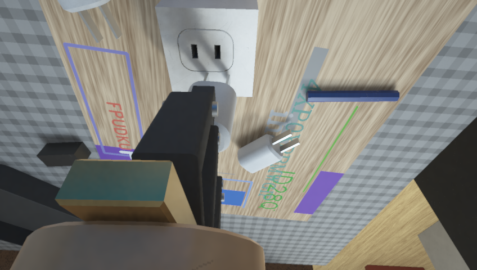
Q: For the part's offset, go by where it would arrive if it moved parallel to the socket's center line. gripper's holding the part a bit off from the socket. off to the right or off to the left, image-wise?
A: to the right
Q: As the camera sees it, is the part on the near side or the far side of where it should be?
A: the far side
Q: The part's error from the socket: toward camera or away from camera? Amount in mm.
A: Away from camera, 13.8 mm.
